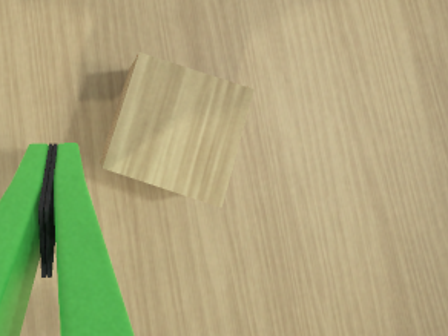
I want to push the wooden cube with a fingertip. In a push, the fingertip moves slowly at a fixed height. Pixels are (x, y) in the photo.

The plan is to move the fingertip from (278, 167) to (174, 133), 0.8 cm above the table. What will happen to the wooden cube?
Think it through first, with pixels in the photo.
In the photo, it goes mostly left.
The center of mass is at (169, 129). Projected to the push's height, it's at (164, 129).
The push's line passes through the center of mass.
Pushing left, through the center of mass, slides it with almost no turn.
Answer: It slides along with almost no turn.
